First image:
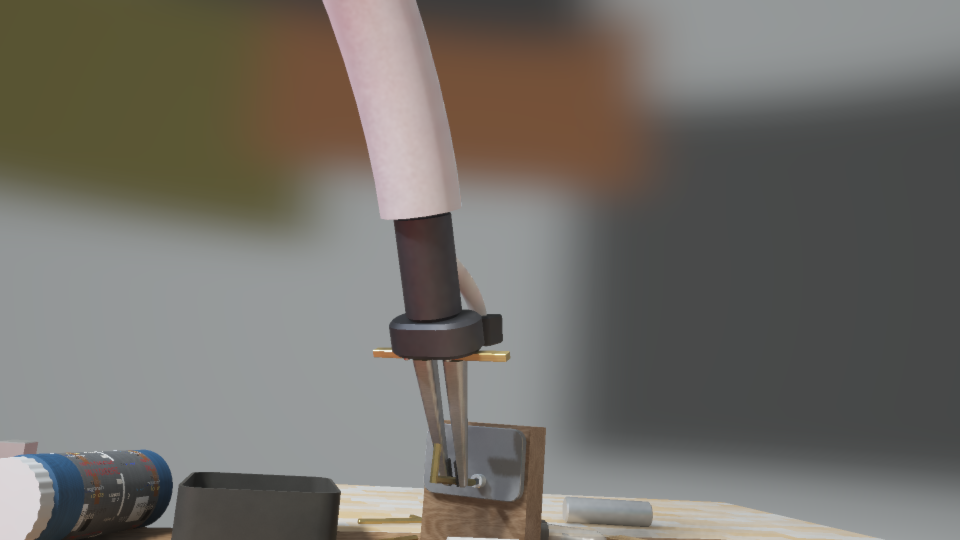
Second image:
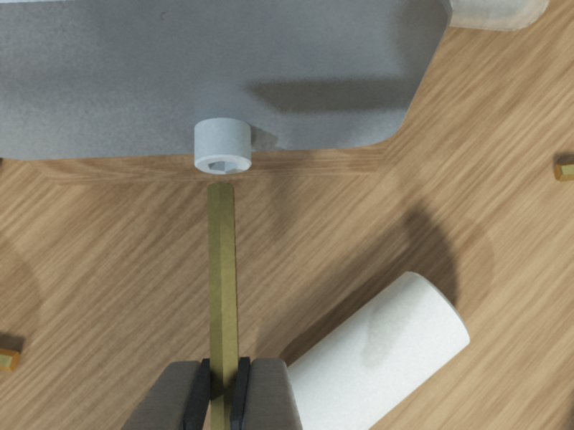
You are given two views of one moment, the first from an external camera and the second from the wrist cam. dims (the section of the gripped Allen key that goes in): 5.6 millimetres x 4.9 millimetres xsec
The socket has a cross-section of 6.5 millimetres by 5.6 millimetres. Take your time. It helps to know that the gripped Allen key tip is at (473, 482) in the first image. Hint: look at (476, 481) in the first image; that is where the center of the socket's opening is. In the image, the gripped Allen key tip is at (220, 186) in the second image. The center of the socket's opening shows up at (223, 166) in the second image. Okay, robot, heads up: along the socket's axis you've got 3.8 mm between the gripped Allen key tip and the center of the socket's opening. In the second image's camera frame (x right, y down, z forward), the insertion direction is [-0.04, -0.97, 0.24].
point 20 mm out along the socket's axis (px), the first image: (465, 482)
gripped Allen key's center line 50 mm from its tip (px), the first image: (446, 480)
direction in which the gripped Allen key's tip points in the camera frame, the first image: [0.39, 0.28, 0.88]
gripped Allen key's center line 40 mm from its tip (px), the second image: (225, 401)
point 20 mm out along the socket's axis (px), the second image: (224, 268)
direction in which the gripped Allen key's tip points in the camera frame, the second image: [-0.06, -0.95, 0.32]
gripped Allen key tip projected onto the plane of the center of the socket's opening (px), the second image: (220, 167)
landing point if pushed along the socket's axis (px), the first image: (475, 482)
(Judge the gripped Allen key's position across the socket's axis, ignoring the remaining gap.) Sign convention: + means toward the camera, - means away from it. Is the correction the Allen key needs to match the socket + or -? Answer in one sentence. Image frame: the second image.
The correction is +.
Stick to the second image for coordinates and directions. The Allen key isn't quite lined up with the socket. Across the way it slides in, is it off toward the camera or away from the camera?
away
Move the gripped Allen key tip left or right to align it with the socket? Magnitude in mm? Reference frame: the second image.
0 mm
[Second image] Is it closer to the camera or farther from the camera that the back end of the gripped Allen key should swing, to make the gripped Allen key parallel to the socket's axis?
farther
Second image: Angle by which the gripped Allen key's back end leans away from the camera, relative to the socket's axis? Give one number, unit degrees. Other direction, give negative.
-5.0
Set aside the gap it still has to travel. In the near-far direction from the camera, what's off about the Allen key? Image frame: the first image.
It's too far from the camera.
